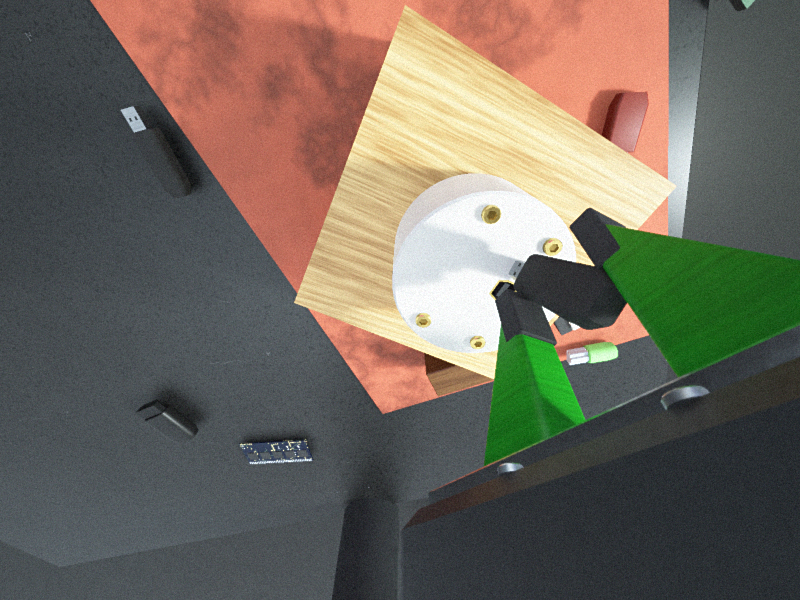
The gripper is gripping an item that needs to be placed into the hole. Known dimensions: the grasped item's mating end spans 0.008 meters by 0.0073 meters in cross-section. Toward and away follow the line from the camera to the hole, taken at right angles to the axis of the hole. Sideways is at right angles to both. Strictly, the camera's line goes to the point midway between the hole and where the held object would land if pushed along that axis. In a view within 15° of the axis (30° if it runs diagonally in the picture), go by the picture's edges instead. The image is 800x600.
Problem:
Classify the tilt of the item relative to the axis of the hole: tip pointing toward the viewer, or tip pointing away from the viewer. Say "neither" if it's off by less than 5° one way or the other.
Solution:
away

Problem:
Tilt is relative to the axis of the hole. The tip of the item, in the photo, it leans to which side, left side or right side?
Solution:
left

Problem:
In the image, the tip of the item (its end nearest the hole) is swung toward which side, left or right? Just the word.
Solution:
left

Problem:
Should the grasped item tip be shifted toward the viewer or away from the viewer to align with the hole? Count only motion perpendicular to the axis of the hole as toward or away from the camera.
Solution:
away

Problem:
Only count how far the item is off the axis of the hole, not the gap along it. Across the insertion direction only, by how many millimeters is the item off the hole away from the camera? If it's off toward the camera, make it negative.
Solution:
-5.0 mm

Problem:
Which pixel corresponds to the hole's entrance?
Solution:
(503, 291)

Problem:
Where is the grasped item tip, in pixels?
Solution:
(520, 271)

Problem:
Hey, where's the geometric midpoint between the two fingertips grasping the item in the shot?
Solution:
(552, 267)

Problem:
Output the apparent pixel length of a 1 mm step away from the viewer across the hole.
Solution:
2.1

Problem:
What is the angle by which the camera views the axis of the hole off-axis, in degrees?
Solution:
34.7

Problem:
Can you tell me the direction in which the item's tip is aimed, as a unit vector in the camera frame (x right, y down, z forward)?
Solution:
[-0.02, -0.21, 0.98]

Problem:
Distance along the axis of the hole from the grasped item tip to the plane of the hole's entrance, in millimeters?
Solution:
1.3 mm

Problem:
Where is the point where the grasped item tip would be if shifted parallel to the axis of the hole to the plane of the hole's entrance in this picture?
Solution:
(518, 269)

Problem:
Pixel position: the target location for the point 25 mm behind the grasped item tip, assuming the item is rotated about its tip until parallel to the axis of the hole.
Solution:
(546, 307)
